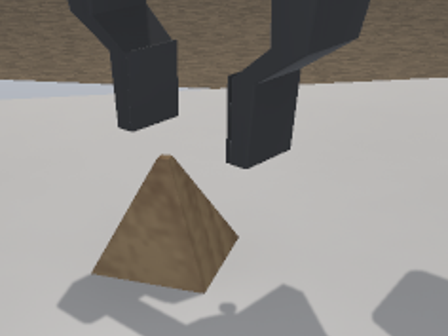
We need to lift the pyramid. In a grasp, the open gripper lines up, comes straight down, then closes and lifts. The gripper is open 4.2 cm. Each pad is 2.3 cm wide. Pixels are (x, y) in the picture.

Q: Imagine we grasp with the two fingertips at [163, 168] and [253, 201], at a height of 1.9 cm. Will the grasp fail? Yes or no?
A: Yes
